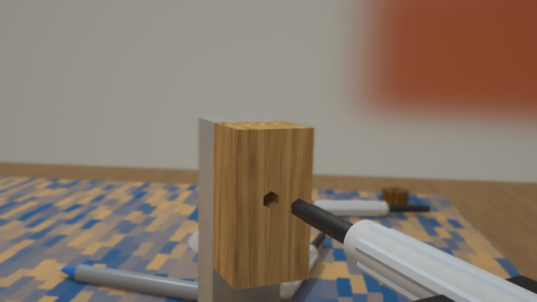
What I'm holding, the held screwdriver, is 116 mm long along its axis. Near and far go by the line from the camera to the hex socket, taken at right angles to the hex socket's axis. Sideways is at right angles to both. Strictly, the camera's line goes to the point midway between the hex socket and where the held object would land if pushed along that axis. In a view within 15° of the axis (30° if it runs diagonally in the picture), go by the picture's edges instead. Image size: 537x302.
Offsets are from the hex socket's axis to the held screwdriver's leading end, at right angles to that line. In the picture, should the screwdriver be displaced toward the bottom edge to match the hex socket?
Yes

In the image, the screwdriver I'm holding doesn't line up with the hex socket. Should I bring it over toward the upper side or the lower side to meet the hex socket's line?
lower
